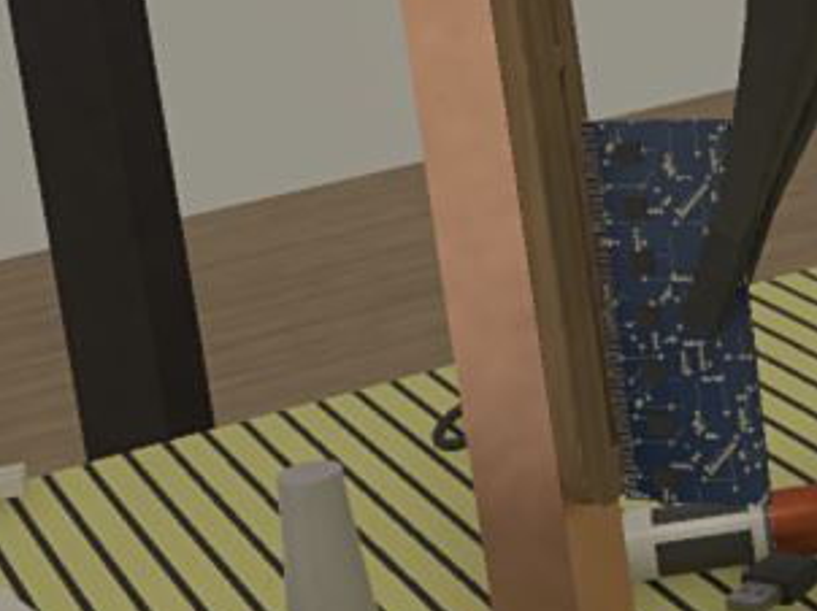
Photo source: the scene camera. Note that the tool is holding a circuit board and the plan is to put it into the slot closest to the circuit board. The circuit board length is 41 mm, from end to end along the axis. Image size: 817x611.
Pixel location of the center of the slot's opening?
(589,260)
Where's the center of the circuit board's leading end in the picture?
(603,311)
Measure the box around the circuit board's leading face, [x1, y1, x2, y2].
[581, 130, 626, 490]
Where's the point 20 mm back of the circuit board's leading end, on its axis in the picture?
(674,312)
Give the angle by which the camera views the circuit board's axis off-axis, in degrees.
61
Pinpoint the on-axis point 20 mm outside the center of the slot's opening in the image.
(657,262)
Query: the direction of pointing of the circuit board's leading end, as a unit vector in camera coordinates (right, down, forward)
[-0.91, 0.05, 0.42]
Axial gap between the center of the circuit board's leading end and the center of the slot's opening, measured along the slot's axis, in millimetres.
1.9 mm
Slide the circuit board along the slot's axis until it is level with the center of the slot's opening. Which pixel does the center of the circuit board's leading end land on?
(597,311)
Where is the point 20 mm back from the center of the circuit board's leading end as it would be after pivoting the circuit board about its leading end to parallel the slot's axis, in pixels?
(672,314)
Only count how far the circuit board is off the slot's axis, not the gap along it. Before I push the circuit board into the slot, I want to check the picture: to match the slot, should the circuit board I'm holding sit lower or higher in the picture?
higher
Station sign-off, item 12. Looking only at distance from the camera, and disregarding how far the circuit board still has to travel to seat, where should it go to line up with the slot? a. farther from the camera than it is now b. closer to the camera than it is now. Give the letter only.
b
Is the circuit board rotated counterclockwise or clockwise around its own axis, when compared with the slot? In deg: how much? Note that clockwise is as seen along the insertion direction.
2° clockwise
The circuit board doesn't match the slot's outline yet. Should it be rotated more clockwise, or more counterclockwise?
It should be rotated more counterclockwise.
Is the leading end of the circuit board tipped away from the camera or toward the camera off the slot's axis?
Toward
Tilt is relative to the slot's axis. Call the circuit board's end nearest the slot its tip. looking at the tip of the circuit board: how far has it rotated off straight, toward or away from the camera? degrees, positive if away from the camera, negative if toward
-3°
